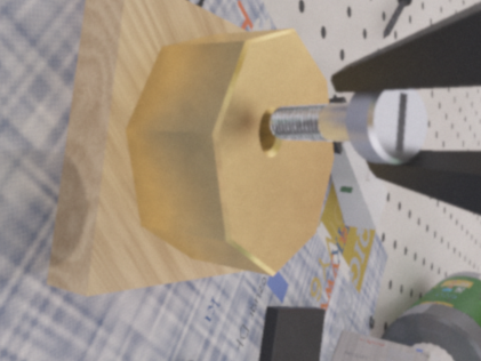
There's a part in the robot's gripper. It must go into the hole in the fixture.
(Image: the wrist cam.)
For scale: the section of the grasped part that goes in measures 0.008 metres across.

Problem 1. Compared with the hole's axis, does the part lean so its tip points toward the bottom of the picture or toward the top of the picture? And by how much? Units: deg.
1 degree down

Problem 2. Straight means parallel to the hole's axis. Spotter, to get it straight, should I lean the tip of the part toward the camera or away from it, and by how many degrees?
Toward the camera, 26°

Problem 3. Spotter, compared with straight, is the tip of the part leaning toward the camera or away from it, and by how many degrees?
Away from the camera, 26°

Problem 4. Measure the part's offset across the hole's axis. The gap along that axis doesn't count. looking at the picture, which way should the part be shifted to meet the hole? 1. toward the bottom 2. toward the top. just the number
1

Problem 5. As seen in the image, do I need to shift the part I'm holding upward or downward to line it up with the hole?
downward

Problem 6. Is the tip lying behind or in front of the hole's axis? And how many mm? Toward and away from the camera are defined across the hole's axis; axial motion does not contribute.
2.9 mm in front

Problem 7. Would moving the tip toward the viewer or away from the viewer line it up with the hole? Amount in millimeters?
2.9 mm away

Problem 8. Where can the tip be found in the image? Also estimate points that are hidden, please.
(282, 123)

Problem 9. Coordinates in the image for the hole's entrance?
(271, 132)

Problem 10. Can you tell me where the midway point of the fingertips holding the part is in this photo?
(356, 122)

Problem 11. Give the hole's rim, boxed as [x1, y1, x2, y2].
[261, 112, 281, 151]

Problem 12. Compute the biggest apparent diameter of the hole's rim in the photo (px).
39

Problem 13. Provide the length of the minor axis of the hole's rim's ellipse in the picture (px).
19

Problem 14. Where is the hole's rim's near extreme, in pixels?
(261, 131)

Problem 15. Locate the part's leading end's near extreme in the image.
(269, 122)

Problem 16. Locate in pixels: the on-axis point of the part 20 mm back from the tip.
(341, 122)

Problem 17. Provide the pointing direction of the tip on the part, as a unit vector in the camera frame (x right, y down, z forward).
[-0.50, 0.05, 0.87]

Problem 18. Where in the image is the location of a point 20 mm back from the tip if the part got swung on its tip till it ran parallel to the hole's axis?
(365, 125)

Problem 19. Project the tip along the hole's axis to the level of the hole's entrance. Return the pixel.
(266, 122)

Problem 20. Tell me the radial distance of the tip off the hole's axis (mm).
3.6
